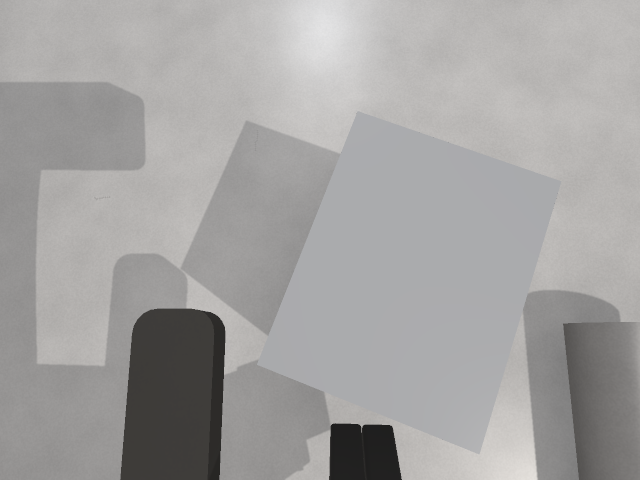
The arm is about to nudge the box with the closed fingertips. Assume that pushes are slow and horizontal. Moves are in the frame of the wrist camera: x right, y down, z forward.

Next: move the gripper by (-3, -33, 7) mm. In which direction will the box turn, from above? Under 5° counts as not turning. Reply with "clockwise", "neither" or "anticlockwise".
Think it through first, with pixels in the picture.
The push goes from (360, 458) to (349, 344).
In the picture, it goes mostly up.
The center of mass is at (390, 287).
The push's line passes left of the center of mass.
Pushing up, left of the center of mass, turns it clockwise.
Answer: clockwise
